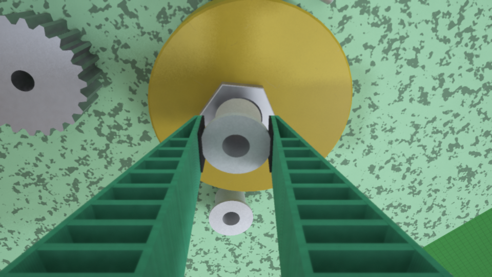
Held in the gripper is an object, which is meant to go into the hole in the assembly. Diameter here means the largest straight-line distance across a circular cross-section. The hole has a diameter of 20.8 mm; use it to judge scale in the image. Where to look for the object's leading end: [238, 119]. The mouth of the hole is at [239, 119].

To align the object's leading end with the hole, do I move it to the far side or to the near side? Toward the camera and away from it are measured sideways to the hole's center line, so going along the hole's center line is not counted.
Far side
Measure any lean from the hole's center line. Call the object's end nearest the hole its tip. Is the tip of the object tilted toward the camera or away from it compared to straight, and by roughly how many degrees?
Toward the camera, 5.7°
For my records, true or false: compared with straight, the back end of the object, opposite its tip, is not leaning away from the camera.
False
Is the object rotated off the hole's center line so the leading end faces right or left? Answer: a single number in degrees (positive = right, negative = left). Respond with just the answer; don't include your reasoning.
6.2
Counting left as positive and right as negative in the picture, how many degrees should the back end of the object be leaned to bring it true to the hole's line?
-6.2°
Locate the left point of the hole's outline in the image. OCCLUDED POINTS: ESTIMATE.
[215, 122]
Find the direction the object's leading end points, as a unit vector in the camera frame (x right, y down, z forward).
[0.02, -0.55, 0.84]
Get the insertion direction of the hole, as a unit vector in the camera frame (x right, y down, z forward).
[-0.08, -0.45, 0.89]
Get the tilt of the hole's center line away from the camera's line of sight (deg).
23.5°
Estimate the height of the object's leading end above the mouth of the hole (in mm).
6.0 mm
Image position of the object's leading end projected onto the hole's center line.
[239, 125]
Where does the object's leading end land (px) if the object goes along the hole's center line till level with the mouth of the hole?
[237, 113]
